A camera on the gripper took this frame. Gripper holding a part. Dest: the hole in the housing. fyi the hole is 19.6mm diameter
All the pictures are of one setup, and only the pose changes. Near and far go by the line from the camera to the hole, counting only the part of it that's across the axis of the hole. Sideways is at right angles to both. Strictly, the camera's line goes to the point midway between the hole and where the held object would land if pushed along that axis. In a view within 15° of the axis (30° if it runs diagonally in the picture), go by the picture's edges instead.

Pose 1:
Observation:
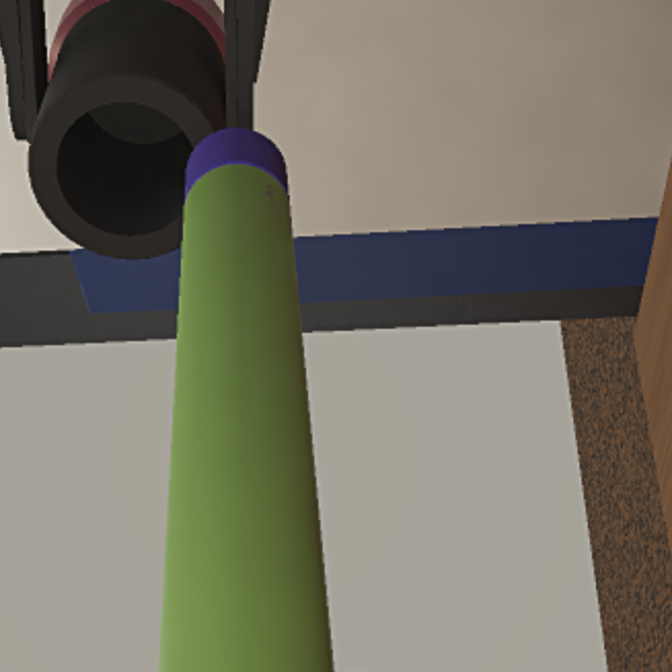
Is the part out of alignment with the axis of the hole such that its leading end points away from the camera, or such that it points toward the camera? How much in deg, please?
Toward, 1°
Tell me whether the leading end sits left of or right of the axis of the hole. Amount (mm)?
Right, 15 mm

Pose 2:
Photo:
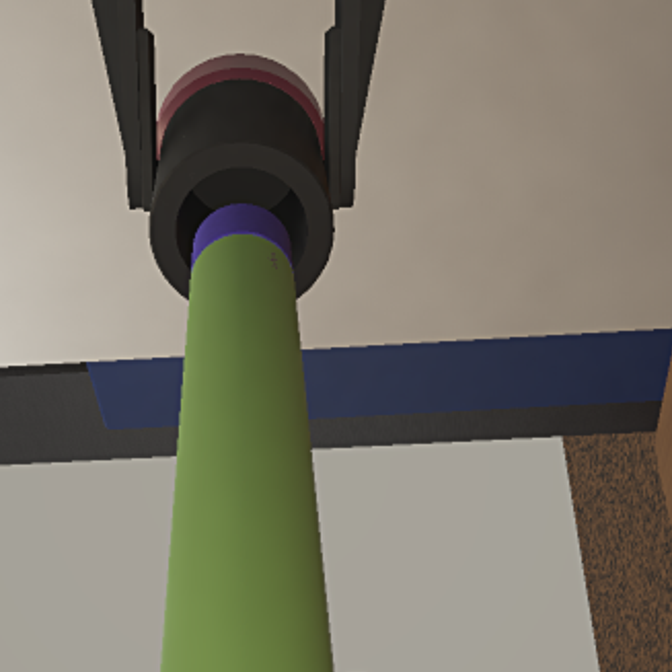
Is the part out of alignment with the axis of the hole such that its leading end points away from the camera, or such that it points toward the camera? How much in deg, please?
0°
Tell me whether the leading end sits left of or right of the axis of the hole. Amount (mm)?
0 mm

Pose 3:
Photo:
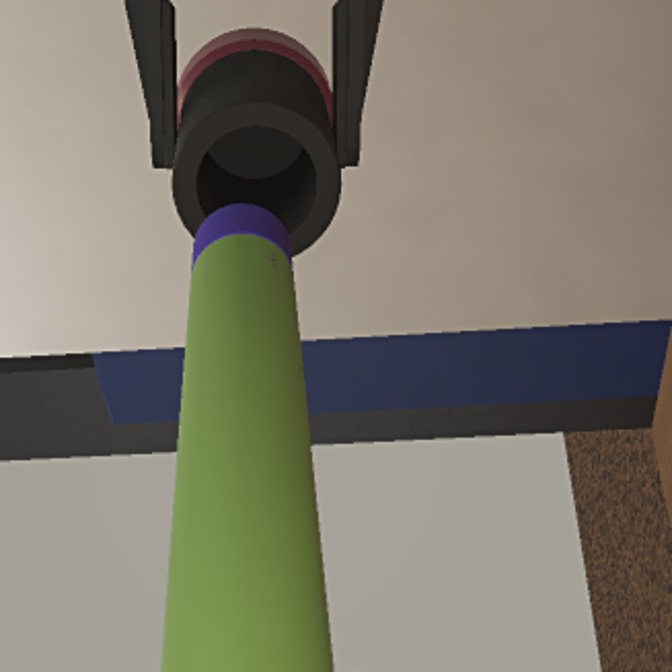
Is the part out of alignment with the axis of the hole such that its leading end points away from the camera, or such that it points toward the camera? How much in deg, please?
0°
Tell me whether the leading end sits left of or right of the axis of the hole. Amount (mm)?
Left, 2 mm

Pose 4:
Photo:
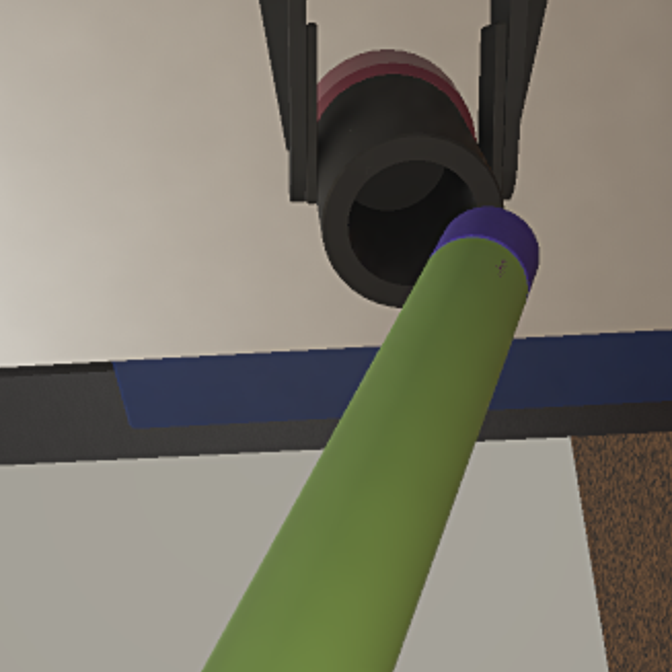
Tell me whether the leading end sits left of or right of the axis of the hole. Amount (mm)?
Right, 9 mm
